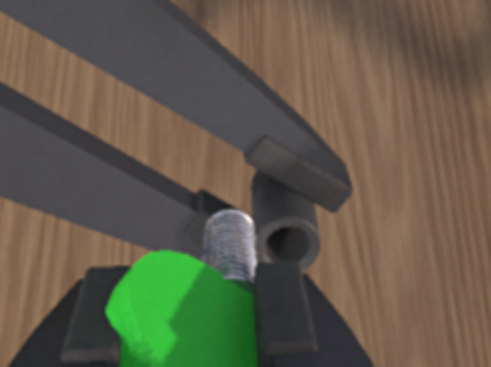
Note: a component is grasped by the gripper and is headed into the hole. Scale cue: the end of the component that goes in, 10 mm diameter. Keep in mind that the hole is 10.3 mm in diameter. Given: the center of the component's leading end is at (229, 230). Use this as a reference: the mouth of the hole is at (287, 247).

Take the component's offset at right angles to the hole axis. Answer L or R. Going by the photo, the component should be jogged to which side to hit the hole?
R
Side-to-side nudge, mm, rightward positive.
12 mm
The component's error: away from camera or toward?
Toward the camera.
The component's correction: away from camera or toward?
Away from the camera.
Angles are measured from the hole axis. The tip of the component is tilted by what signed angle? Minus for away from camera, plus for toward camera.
-3°
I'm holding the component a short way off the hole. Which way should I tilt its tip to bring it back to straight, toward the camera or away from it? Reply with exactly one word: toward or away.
toward
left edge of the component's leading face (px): (204, 233)
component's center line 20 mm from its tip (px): (230, 299)
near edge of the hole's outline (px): (286, 228)
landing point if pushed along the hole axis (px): (228, 155)
